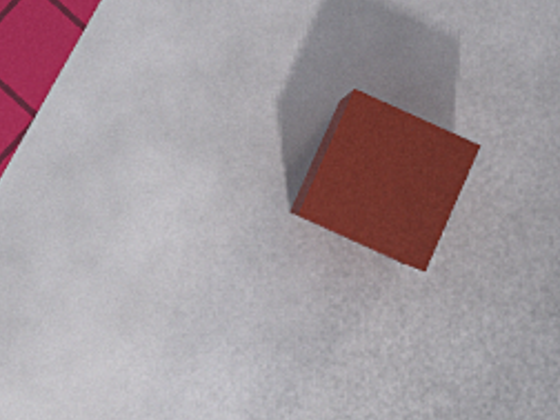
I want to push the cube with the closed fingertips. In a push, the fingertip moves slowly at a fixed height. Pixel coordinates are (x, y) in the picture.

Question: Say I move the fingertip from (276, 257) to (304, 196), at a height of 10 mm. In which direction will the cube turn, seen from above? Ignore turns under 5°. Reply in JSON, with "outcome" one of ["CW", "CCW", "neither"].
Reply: {"outcome": "CW"}
